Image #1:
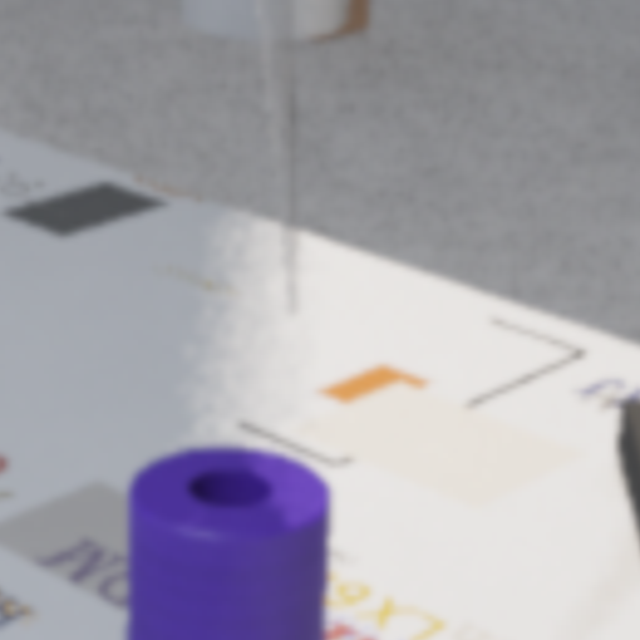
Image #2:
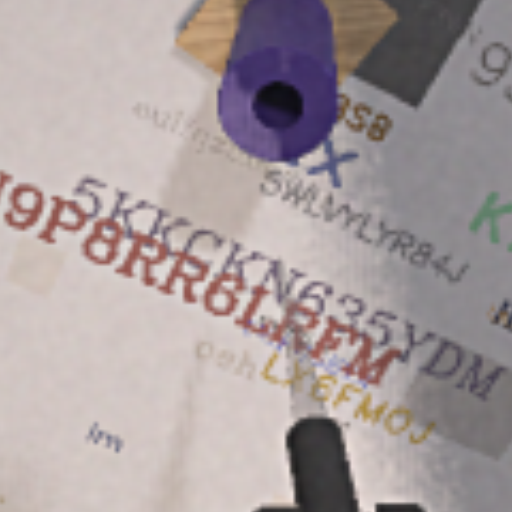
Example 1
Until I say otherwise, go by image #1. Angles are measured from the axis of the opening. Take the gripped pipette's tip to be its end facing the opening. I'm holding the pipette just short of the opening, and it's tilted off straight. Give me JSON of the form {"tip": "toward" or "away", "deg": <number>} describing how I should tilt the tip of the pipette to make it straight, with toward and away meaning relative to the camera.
{"tip": "away", "deg": 5.8}
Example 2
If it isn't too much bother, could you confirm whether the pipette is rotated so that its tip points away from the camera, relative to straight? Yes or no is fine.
No
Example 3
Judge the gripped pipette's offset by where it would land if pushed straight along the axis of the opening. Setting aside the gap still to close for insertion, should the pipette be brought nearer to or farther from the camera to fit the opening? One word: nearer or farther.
nearer
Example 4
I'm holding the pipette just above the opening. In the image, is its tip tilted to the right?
Yes
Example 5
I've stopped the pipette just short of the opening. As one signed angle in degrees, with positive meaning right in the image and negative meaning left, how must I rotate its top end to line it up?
5.3°
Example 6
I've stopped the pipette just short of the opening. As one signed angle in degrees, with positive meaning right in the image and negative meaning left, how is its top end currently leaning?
-5.3°
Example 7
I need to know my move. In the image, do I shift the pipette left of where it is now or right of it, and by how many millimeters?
Left of it, 6.7 mm
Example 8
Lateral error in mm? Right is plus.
6.7 mm
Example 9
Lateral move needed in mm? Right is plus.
-6.7 mm
